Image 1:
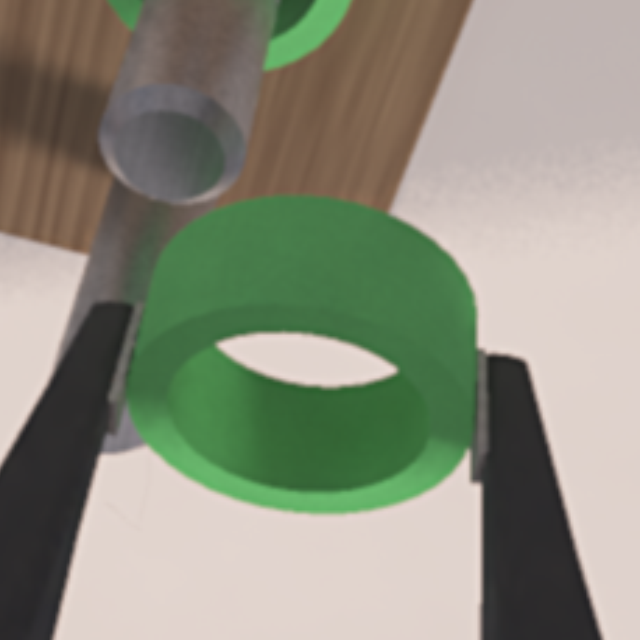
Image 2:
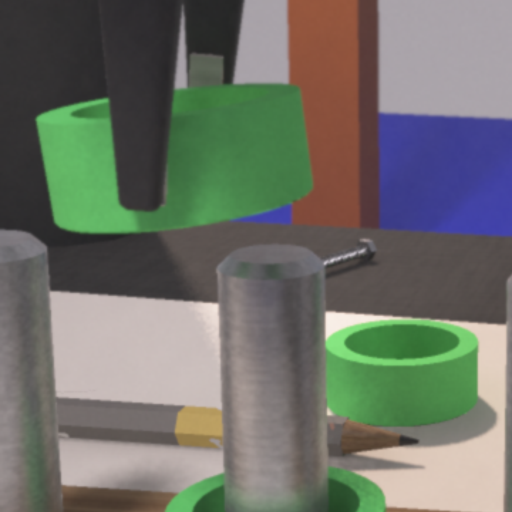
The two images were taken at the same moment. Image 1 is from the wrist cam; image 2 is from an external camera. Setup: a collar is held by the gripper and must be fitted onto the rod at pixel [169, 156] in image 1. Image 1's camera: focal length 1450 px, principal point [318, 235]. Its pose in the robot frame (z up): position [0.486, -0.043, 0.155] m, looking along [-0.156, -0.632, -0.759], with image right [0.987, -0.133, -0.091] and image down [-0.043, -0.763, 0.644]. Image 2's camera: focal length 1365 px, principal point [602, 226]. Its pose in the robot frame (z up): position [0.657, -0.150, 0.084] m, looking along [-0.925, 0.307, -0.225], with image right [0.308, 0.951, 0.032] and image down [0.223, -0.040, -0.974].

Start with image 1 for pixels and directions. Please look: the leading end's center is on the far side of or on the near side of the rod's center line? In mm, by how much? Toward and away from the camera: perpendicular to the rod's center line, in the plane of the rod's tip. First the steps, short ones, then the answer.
Image 1: leading end at [314, 309], rod at [169, 156]
Image 2: leading end at [187, 203], rod at [271, 253]
Let g be the gap along the axis, d the offset away from image 1's camera, and s the offset to the right in image 1
s ≈ 18.6 mm
In image 1 it looks 11.4 mm out along the axis: 0.63 g + 0.78 d - 0.07 s = 11.4
In image 2 it looks 7.4 mm out along the axis: 0.97 g + 0.06 d - 0.24 s = 7.4
Solving: g = 11.8 mm, d = 6.7 mm
Final answer: far side, 6.7 mm
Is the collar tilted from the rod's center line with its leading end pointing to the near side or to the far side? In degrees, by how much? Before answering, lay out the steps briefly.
Leading end at [314, 309]
10 mm back along its center line: [303, 383]
If it were straight, that would be at [304, 376]
The difference has a component of 7.8 px to the far side
At about 6.85 px/mm, that's 7.8 / 6.85 = 1.1 mm
Its tail end leans asin(1.1 / 10) = 6° that way, so its leading end points to the near side
Final answer: near side, 6 degrees
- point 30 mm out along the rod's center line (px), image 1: [115, 350]
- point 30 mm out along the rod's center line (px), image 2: [266, 61]
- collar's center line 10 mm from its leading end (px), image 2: [176, 133]
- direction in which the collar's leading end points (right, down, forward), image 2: [0.08, 0.97, 0.23]
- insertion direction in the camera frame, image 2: [-0.03, 0.97, 0.22]
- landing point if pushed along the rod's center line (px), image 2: [190, 283]
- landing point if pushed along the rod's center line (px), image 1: [323, 237]
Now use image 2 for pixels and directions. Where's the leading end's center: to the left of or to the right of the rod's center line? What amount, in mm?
left, 11.7 mm
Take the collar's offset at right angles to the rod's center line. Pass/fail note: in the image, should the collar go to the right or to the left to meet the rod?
To the right
